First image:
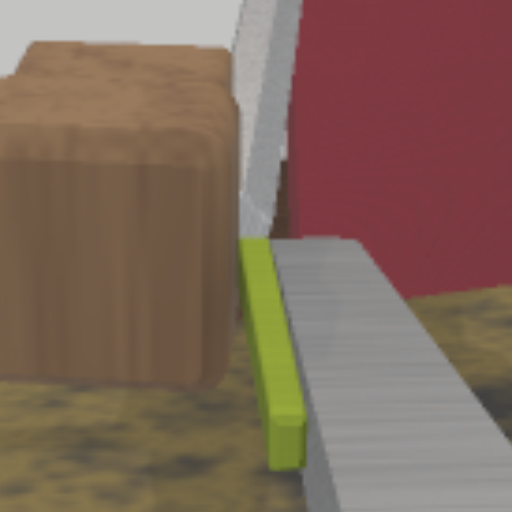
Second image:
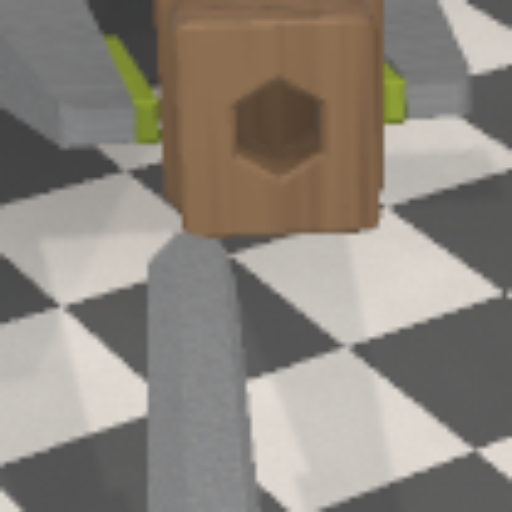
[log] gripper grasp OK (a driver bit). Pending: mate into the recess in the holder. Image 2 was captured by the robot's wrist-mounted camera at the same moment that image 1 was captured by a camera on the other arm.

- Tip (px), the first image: (230, 230)
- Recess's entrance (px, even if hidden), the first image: (131, 145)
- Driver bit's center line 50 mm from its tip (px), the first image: (264, 45)
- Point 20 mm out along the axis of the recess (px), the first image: (158, 63)
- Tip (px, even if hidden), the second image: (191, 271)
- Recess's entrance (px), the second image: (278, 131)
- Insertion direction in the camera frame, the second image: [-0.07, -0.43, 0.90]
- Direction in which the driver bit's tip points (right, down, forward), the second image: [-0.07, -0.43, 0.90]
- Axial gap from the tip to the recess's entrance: 6 mm
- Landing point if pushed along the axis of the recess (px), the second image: (190, 251)
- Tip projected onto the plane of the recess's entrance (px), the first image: (225, 258)

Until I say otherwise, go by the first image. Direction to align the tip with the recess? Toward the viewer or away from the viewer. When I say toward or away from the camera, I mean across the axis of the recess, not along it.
Toward

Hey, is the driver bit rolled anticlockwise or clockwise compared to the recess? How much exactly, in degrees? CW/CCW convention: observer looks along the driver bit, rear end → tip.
Anticlockwise, 16.2°

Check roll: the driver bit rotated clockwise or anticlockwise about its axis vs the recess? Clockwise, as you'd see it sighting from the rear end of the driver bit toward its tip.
Anticlockwise

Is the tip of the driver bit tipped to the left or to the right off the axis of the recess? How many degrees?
Right, 0.1°

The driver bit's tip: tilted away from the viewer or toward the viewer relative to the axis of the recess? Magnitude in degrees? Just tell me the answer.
Toward, 0.4°

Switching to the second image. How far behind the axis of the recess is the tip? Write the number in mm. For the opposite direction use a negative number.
10
